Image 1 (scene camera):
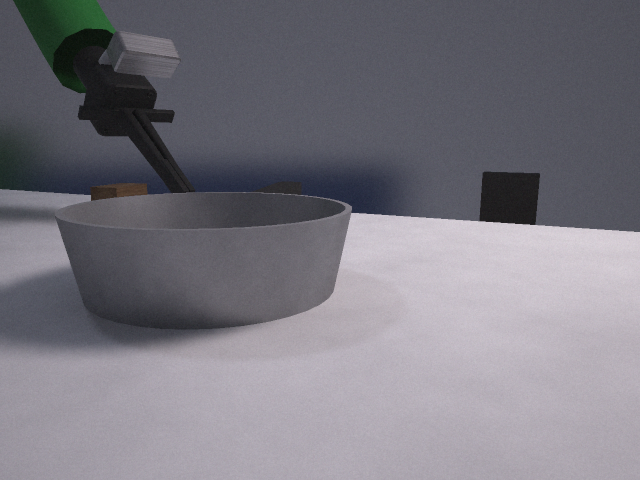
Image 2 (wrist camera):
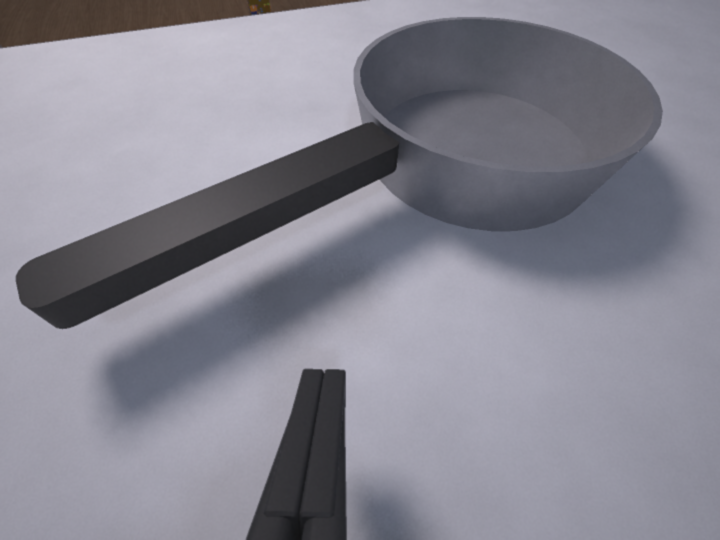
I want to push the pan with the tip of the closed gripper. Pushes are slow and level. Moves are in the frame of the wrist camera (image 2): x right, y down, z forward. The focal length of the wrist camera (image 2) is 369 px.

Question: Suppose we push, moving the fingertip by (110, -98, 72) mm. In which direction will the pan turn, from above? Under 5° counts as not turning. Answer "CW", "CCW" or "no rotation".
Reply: CCW

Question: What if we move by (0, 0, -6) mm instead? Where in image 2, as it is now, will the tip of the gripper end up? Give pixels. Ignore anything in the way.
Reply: (322, 397)
